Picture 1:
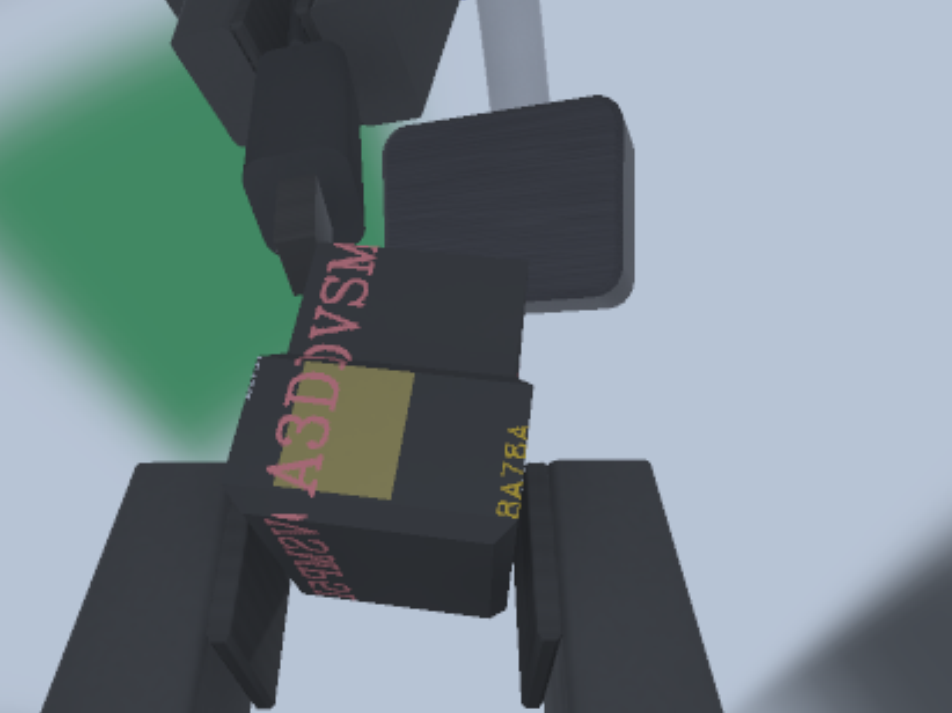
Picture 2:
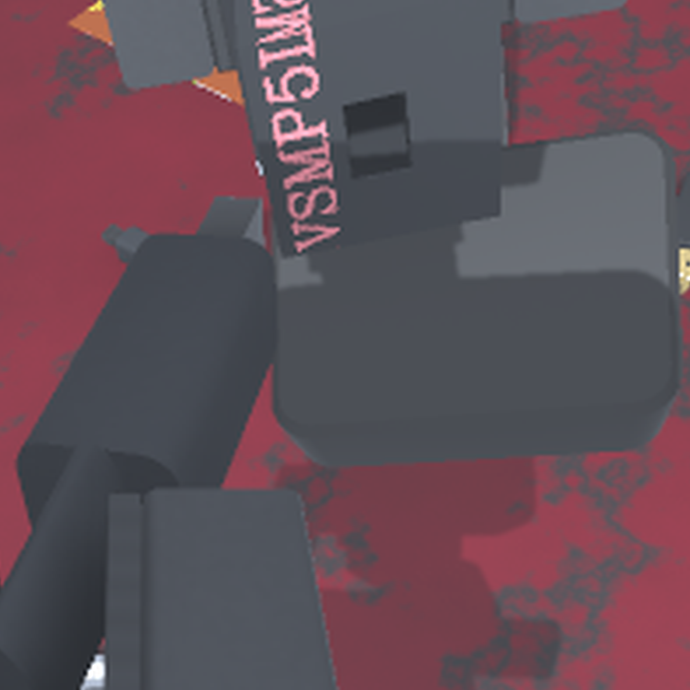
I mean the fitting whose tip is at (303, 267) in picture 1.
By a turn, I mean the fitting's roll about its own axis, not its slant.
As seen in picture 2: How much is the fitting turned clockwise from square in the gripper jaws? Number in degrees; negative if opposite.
-7
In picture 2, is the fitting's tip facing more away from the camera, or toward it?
away
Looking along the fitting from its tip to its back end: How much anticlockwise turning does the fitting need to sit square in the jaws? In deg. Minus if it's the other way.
7
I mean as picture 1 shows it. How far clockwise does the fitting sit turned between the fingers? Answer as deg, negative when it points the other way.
7
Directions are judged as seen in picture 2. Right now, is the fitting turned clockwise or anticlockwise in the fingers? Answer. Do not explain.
anticlockwise
